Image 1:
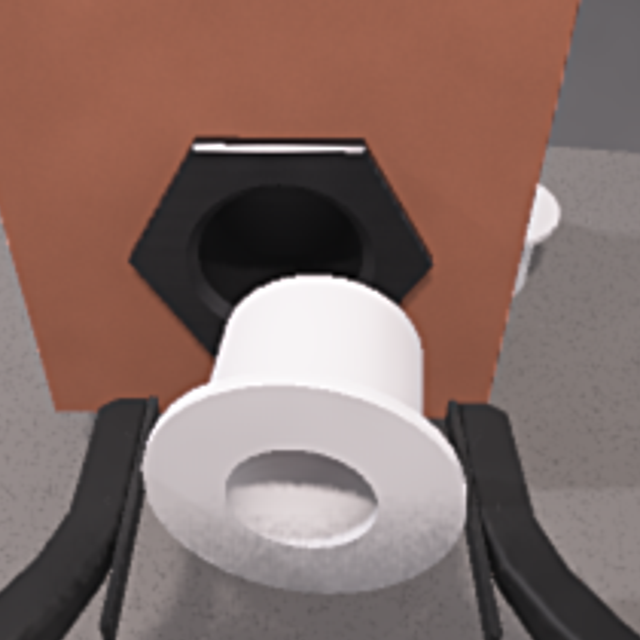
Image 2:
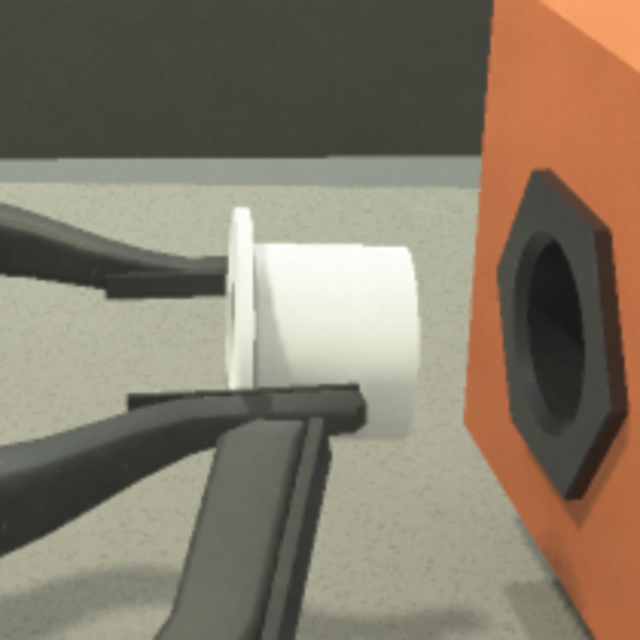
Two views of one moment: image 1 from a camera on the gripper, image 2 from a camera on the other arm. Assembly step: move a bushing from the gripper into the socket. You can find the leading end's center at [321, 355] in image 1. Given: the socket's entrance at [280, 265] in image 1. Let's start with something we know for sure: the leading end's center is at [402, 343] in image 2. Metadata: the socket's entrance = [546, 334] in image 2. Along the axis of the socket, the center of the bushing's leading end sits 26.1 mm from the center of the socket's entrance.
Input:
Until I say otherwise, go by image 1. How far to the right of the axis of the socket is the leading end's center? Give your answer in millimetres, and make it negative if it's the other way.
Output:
7.0

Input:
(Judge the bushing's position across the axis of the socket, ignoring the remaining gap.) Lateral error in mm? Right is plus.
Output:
7.0 mm

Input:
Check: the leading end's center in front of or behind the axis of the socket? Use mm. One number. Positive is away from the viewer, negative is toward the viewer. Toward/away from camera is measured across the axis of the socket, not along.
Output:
-3.9

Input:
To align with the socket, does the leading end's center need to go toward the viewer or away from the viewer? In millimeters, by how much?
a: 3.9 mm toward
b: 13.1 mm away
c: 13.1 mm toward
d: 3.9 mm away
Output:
d

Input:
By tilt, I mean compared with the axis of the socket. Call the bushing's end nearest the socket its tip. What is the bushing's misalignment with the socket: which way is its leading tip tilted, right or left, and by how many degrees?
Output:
Right, 6.3 degrees
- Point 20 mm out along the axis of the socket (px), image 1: [276, 344]
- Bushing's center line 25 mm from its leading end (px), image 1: [301, 496]
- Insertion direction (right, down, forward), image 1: [0.02, -0.62, 0.78]
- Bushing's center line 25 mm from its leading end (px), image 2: [237, 341]
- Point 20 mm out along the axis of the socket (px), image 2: [427, 343]
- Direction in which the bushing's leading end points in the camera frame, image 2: [0.95, 0.03, 0.30]
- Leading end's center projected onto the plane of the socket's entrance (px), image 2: [563, 331]
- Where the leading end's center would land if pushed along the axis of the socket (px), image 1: [320, 248]
